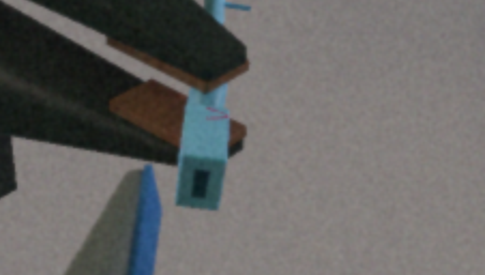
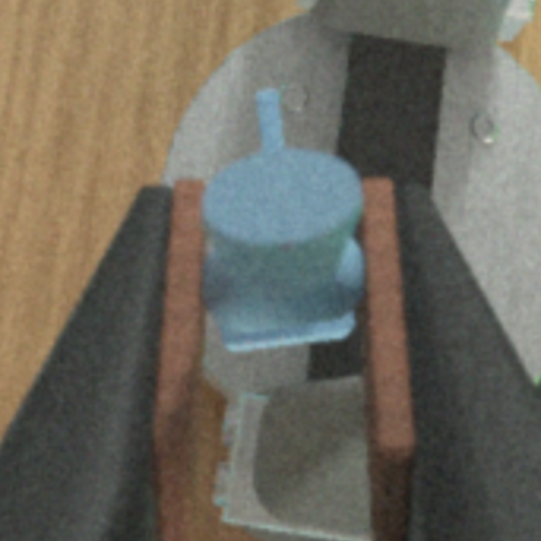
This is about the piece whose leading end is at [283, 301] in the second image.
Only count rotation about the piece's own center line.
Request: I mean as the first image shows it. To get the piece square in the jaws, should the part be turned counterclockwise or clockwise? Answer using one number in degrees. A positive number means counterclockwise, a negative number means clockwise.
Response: +7

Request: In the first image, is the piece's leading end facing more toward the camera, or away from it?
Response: Toward

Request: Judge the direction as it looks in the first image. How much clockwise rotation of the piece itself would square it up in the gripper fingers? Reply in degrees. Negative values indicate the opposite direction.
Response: -7

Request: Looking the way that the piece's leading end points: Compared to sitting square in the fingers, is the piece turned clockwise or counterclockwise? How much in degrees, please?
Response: 7° counterclockwise

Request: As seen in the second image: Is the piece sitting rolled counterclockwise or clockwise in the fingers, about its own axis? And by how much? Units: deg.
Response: 7° counterclockwise
